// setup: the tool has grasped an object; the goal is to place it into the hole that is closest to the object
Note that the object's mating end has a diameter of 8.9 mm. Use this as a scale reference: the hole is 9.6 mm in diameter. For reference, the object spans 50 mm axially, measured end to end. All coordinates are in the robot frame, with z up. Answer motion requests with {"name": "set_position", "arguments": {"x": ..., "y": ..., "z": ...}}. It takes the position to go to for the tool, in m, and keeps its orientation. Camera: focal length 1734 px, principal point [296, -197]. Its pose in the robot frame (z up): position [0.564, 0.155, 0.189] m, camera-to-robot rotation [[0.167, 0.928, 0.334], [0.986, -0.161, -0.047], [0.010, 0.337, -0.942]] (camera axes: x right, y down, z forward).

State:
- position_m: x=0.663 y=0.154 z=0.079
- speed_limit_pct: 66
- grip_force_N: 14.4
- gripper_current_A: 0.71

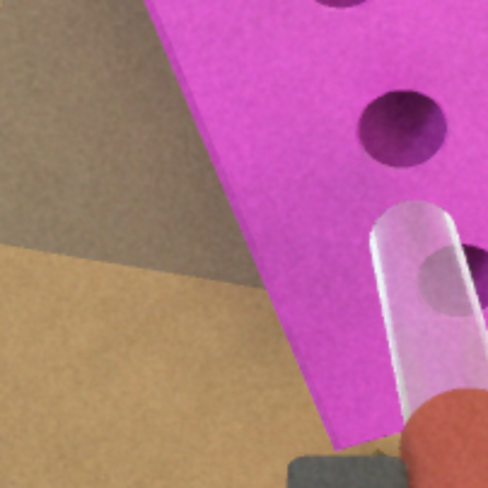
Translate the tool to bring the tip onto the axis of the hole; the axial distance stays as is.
{"name": "set_position", "arguments": {"x": 0.660, "y": 0.154, "z": 0.079}}
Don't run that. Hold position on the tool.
{"name": "set_position", "arguments": {"x": 0.663, "y": 0.154, "z": 0.079}}
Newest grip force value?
14.4 N
